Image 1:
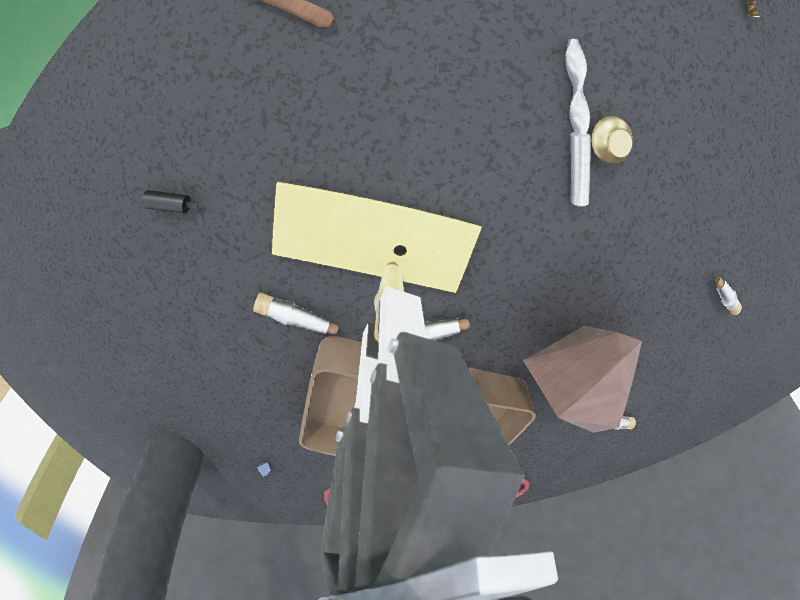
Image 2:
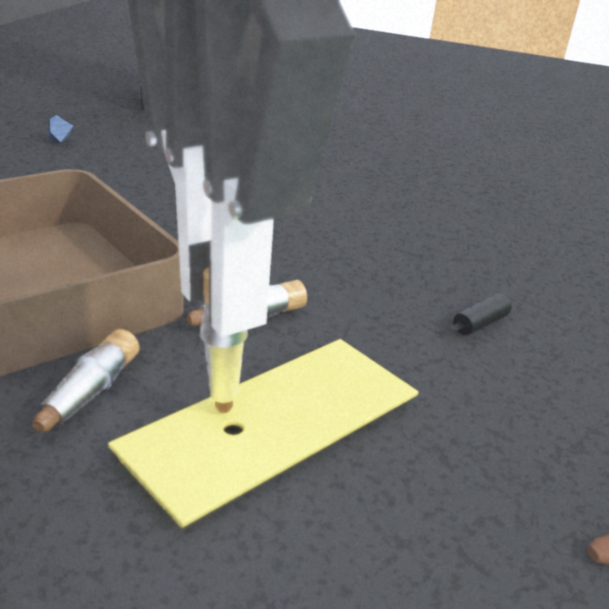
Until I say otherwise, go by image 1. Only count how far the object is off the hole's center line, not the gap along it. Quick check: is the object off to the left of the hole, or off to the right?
It's off to the left.
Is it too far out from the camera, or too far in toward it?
Too far out from the camera, 7.8 mm.
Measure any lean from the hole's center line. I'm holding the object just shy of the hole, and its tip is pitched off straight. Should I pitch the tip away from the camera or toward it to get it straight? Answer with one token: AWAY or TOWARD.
AWAY
